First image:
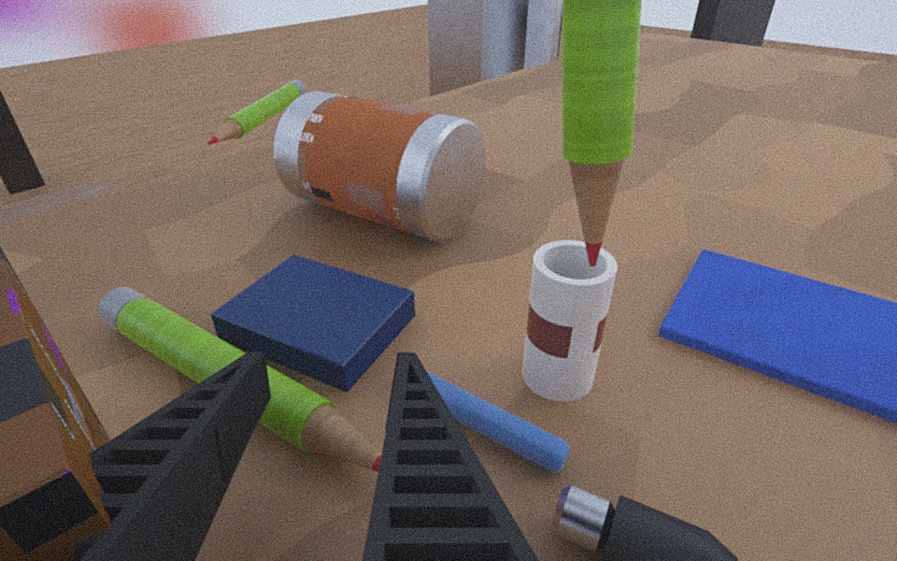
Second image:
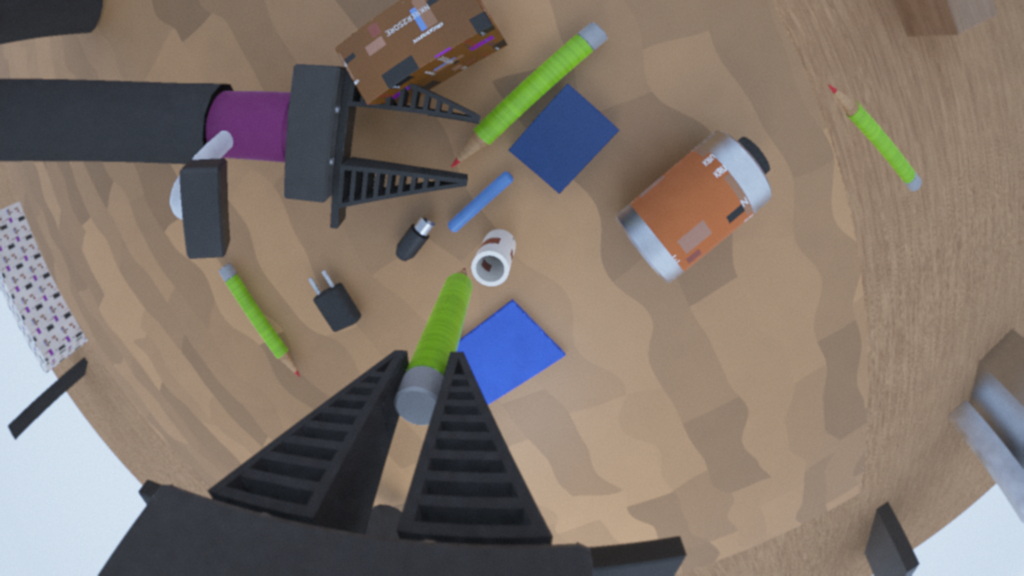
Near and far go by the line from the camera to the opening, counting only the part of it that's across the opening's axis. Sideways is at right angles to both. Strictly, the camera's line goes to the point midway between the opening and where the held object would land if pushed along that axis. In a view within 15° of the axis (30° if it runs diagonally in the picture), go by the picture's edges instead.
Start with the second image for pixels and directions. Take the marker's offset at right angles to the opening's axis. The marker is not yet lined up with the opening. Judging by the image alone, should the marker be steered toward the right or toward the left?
Toward the right

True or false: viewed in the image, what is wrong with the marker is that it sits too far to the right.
False

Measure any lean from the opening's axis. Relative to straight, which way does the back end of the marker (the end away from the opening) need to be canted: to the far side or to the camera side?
Far side

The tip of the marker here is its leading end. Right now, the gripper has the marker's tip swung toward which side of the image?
Left
